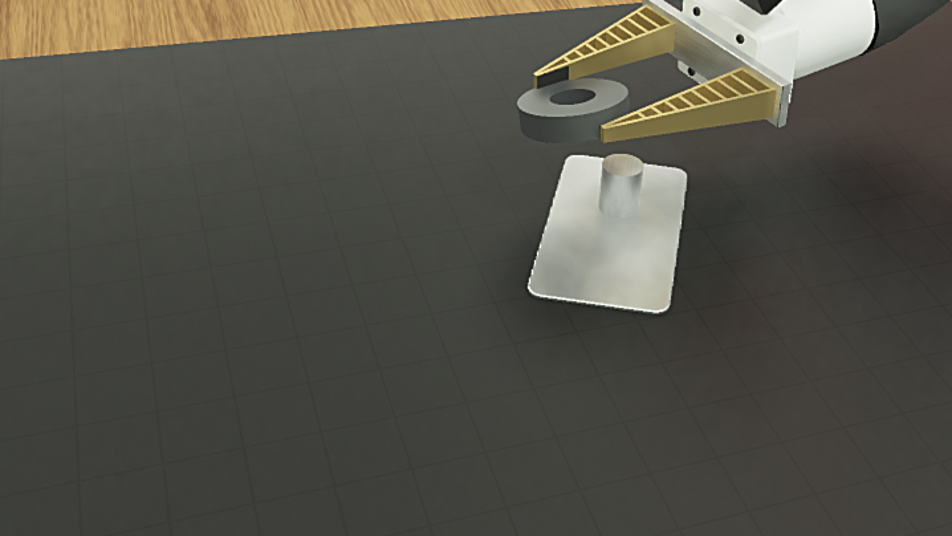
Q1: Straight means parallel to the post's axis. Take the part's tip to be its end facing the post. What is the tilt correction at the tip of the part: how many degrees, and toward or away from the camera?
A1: 10° away from the camera
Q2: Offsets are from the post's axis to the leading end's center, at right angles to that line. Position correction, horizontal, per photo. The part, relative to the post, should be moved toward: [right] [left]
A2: Right
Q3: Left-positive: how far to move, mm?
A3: -24.5 mm
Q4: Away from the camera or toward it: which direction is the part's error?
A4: Away from the camera.
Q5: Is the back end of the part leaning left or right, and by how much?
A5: Left, 11°
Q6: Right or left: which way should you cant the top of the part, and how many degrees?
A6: Right, 11 degrees
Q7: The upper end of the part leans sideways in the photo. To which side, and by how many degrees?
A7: Left, 11°
